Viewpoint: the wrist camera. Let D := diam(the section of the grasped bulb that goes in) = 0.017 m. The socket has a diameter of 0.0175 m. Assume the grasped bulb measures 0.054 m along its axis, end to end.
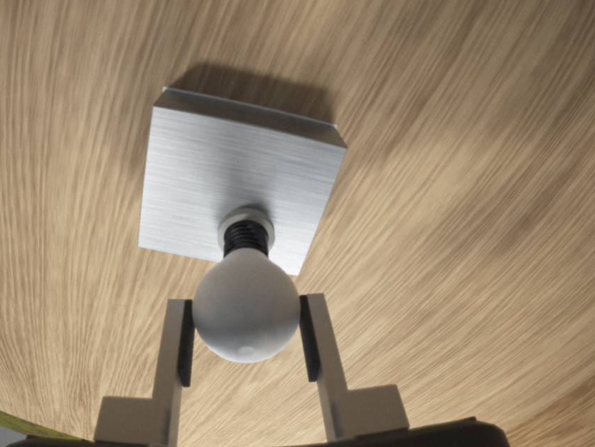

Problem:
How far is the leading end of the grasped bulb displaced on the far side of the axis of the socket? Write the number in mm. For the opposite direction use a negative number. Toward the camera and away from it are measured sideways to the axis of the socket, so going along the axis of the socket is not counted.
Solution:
0.0

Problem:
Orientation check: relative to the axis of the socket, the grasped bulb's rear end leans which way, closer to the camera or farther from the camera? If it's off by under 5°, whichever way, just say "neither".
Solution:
neither

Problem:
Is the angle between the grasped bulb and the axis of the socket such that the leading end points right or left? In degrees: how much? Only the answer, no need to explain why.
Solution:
0°
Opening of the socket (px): (246, 238)
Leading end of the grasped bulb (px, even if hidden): (246, 239)
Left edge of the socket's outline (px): (223, 239)
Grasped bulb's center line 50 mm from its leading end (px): (246, 340)
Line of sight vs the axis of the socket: 36°
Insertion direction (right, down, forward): [0.00, -0.52, 0.85]
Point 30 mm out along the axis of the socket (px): (246, 292)
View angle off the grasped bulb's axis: 36°
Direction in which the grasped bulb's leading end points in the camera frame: [0.00, -0.52, 0.85]

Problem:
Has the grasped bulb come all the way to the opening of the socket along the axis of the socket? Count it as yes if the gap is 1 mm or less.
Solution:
Yes
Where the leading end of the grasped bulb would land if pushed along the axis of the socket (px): (246, 238)
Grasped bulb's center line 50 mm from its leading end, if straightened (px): (247, 340)
